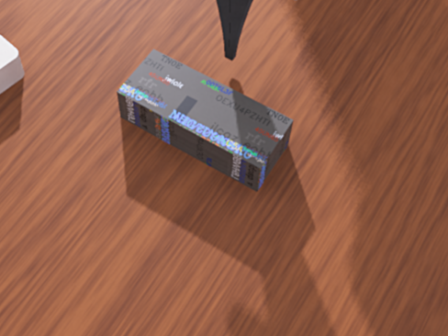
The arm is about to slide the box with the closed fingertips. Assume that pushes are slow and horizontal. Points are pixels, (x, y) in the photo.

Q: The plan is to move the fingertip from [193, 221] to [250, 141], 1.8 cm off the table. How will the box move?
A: It slides, and turns counterclockwise by about 20° (seen from above).
